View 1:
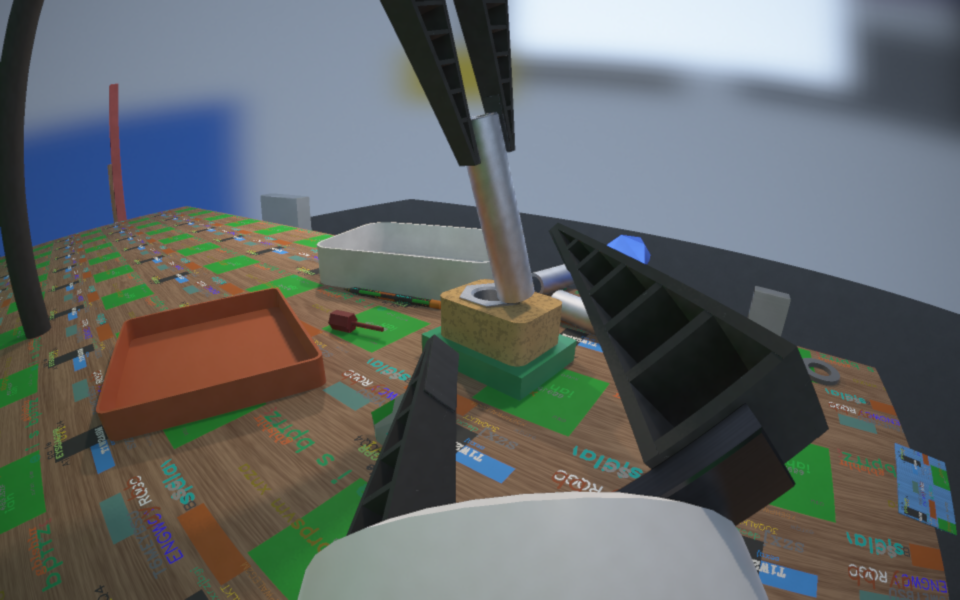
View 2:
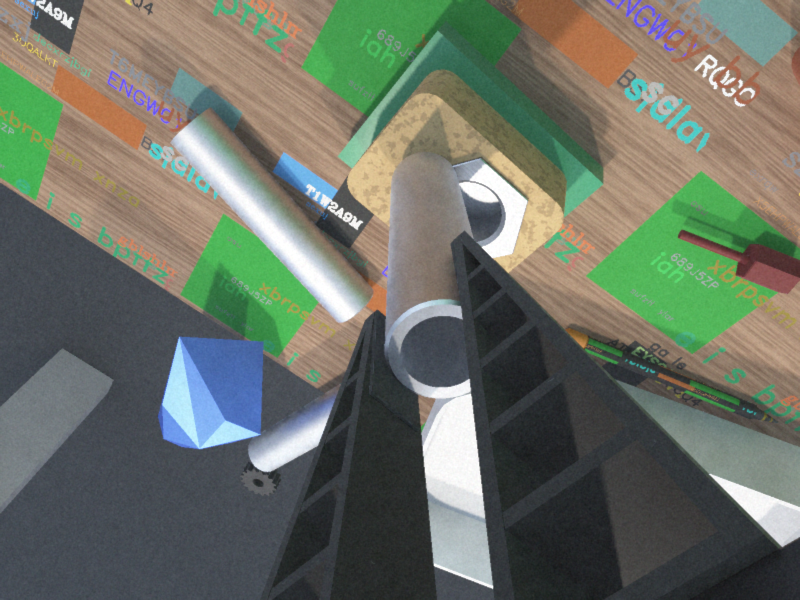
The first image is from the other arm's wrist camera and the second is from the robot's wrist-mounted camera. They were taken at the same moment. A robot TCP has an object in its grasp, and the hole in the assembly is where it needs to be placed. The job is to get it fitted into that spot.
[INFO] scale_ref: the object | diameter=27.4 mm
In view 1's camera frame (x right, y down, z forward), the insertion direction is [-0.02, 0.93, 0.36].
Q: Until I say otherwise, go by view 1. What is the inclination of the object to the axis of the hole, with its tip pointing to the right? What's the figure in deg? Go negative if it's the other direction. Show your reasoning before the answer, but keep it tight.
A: Tip at (516,293)
50 mm back along its center line: (502,230)
If it were straight, that would be at (519,226)
The difference has a component of 17.1 px to the left
At about 1.45 px/mm, that's 17.1 / 1.45 = 11.8 mm
Its back end leans asin(11.8 / 50) = 14° that way, so its tip points to the right
Answer: 14

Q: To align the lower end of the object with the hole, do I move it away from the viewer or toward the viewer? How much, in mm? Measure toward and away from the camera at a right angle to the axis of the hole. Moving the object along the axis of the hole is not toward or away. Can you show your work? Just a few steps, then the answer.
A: View 1: tip at (516,293), hole at (491,293)
View 2: tip at (424,185), hole at (467,215)
Let g be the gap along the axis, d the offset away from view 1's camera, and s the offset to the right in view 1
s ≈ 18.1 mm
In view 1 it looks 0.5 mm out along the axis: 0.94 g + 0.35 d - 0.01 s = 0.5
In view 2 it looks -5.9 mm out along the axis: 0.48 g + 0.86 d + 0.19 s = -5.9
Solving: g = 6.0 mm, d = -14.2 mm
Answer: 14.2 mm away

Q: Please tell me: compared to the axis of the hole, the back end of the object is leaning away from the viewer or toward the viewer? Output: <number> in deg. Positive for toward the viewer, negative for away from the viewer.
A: 8

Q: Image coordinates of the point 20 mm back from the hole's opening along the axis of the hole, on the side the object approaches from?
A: (492,268)

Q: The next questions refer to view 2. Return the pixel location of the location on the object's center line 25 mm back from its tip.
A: (426,205)

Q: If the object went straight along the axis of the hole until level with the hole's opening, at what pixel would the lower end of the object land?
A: (427,179)

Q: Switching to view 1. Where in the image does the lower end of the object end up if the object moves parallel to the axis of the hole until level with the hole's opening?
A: (515,301)
